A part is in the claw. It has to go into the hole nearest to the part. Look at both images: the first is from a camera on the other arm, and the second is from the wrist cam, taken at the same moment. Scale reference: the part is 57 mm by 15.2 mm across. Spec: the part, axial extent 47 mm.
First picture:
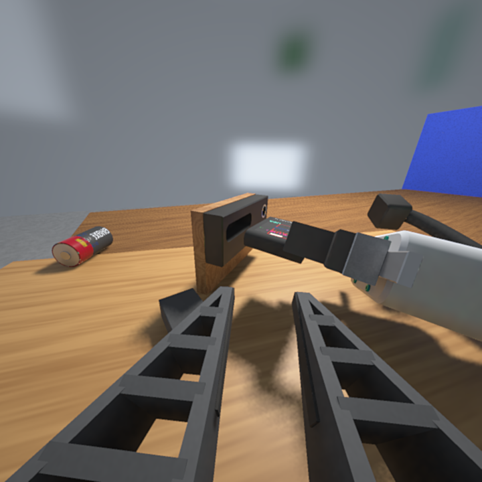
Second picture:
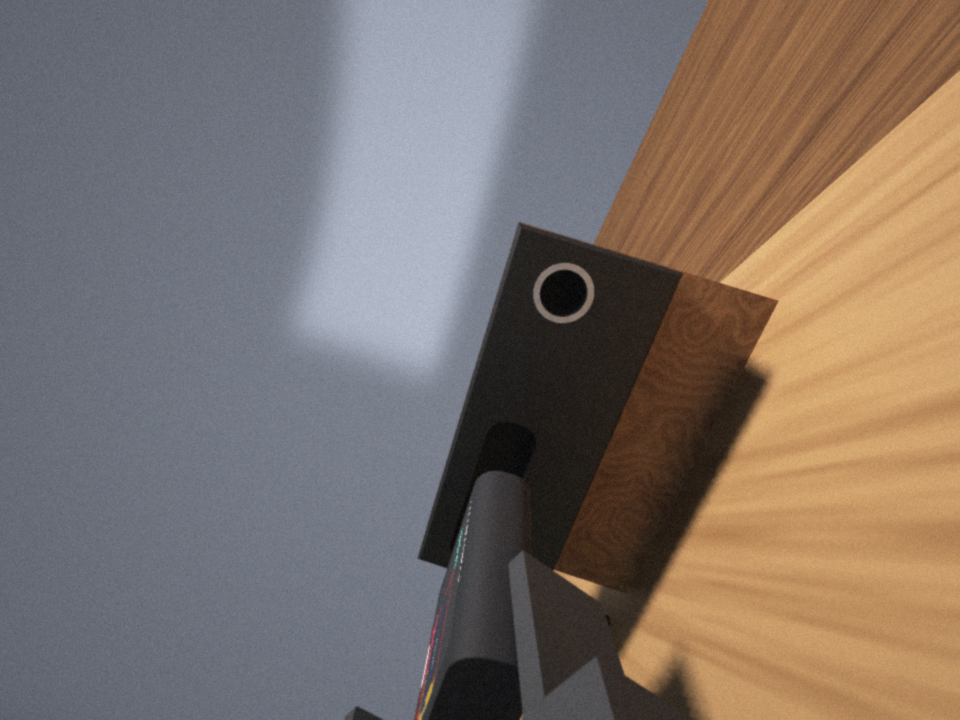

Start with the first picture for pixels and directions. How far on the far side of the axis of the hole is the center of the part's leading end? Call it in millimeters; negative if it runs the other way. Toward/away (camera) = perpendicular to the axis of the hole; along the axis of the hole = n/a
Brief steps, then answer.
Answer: The first picture: leading end at (259, 229), hole at (240, 226)
The second picture: leading end at (481, 548), hole at (490, 499)
Let g be the gap along the axis, d the offset away from the first picture's camera, and s the offset downward in the first picture
s ≈ 0.6 mm
In the first picture it looks 17.7 mm out along the axis: 0.92 g + 0.4 d = 17.7
In the second picture it looks 13.9 mm out along the axis: 0.58 g - 0.71 d + 0.4 s = 13.9
Solving: g = 20.4 mm, d = -2.6 mm
So: -2.6

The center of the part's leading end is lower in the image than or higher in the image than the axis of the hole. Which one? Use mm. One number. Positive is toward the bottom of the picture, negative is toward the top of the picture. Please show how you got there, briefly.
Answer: Leading end at (259, 229), hole at (240, 226)
Gap along the axis ≈ 20.5 mm
Pushed straight in, it lands at (239, 226)
Its miss has a component of 0.6 px toward the bottom of the picture
Scale that way ≈ 1.02 px/mm
Offset = 0.6 / 1.02 = 0.6 mm
So: 0.6

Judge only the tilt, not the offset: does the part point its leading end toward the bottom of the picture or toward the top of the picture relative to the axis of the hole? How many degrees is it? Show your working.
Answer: Leading end at (259, 229)
20 mm back along its center line: (279, 235)
If it were straight, that would be at (280, 233)
The difference has a component of 2.0 px toward the bottom of the picture
At about 1.13 px/mm, that's 2.0 / 1.13 = 1.8 mm
Its back end leans asin(1.8 / 20) = 5° that way, so its leading end points toward the top of the picture
So: 5 degrees up

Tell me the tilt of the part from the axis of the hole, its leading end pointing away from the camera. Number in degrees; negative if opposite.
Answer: 5

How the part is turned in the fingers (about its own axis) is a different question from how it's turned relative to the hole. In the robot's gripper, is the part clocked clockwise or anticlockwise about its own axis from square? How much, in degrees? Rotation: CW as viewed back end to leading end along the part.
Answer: 25 degrees anticlockwise
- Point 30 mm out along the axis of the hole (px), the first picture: (269, 231)
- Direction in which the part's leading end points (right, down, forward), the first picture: [-0.85, -0.27, 0.45]
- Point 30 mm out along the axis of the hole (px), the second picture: (480, 566)
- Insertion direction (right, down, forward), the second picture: [0.12, -0.28, 0.95]
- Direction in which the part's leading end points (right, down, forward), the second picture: [0.09, -0.39, 0.92]
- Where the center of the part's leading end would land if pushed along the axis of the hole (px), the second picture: (487, 505)

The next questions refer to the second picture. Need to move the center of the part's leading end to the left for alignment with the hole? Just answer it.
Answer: No

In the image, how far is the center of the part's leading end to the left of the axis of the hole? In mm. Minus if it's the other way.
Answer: 0.7
